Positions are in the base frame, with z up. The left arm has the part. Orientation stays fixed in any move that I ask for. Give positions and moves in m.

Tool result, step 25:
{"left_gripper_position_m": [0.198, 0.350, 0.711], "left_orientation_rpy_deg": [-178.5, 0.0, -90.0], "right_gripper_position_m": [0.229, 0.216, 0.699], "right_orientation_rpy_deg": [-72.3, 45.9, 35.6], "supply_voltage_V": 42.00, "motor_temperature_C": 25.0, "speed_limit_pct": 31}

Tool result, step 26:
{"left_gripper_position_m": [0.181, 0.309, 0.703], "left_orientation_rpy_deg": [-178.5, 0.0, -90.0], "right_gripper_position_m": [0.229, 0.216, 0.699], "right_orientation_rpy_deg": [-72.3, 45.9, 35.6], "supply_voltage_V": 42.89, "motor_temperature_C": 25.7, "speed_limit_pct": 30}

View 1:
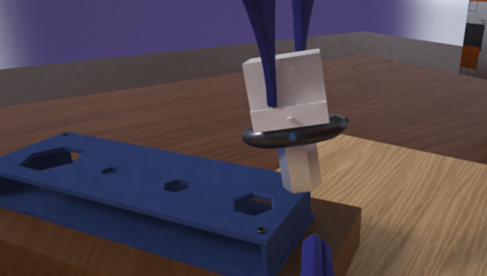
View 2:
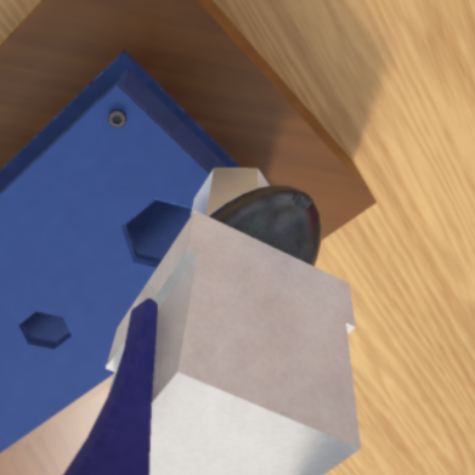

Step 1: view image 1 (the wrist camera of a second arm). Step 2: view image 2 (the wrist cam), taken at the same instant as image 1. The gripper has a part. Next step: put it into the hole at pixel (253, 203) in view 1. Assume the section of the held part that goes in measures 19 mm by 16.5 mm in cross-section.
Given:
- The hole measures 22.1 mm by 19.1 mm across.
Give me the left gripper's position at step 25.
[0.198, 0.350, 0.711]
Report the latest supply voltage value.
42.89 V
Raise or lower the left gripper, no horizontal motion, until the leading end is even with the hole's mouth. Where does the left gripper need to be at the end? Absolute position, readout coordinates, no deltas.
[0.181, 0.309, 0.690]
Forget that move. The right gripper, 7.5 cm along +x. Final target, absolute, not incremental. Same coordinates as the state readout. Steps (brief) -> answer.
Now at [0.229, 0.216, 0.699]
Move by [0.075, 0.000, 0.000]
x: 0.229 + 0.075 = 0.304
y: 0.216 + 0.000 = 0.216
z: 0.699 + 0.000 = 0.699
=> [0.304, 0.216, 0.699]
